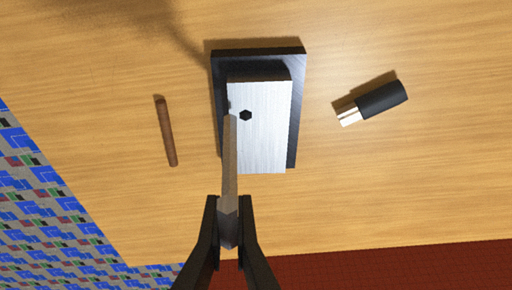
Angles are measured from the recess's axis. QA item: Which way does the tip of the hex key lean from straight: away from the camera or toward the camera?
The tip leans 7° toward the camera.
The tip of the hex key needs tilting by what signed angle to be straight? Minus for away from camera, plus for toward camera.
-7°
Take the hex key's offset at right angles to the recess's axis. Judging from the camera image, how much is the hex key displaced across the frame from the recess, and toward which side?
9.6 mm toward the left
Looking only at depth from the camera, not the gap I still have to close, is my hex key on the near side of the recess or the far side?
It's on the near side.
